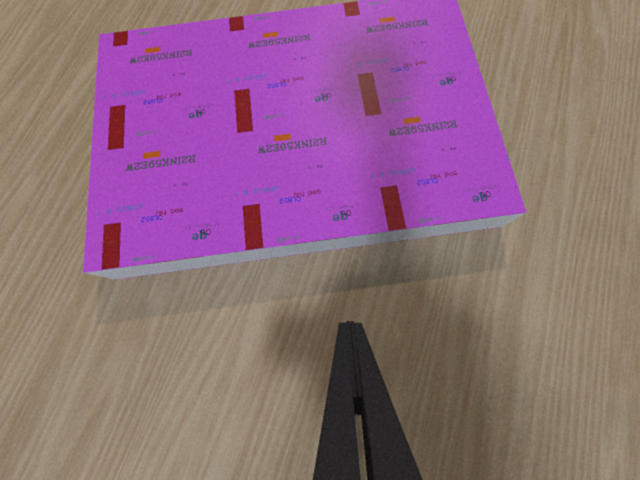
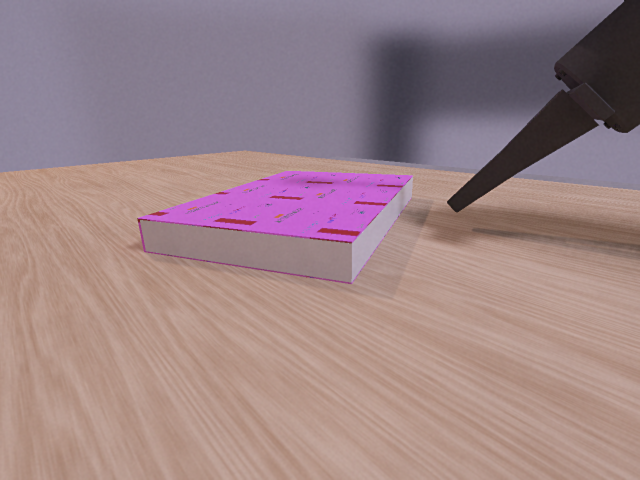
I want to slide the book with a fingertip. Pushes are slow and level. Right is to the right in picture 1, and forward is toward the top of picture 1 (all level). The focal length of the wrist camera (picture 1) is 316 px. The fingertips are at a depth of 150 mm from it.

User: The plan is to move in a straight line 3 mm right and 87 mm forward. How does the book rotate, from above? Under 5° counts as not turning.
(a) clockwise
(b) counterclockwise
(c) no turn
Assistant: b
